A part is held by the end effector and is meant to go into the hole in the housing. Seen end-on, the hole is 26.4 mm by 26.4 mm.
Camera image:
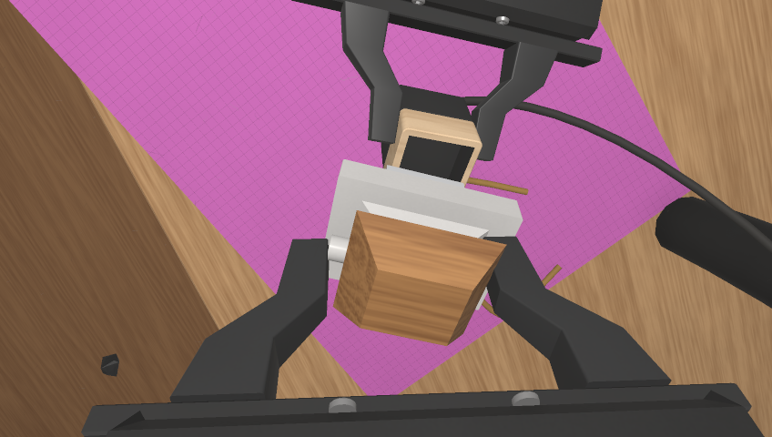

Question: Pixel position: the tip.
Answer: [415, 204]
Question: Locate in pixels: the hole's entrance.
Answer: [432, 169]
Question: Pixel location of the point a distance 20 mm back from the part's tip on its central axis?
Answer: [414, 240]
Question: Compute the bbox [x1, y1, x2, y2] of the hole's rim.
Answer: [392, 135, 475, 200]
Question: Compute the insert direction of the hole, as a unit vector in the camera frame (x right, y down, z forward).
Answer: [-0.05, -0.65, 0.76]
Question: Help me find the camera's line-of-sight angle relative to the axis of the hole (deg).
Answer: 36
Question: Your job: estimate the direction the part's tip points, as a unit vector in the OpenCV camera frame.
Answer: [0.05, -0.56, 0.83]
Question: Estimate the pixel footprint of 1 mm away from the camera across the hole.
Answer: 2.1
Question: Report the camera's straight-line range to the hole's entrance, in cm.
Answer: 19.2 cm
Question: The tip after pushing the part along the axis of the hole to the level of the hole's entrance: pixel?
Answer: [406, 151]
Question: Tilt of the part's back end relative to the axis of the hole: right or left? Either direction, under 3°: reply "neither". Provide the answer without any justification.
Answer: left
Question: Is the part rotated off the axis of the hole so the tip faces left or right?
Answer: right
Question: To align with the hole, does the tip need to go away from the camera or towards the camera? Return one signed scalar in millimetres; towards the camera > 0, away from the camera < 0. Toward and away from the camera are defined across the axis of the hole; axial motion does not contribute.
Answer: -10.8
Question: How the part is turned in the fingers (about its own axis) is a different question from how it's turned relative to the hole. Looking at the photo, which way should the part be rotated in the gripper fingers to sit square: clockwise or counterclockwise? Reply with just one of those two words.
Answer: counterclockwise
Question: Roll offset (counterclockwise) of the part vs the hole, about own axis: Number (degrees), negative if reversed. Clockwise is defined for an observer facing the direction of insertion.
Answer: 0
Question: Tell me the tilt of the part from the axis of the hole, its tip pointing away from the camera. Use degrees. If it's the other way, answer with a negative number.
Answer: 7
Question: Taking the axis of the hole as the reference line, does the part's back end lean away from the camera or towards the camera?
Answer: towards
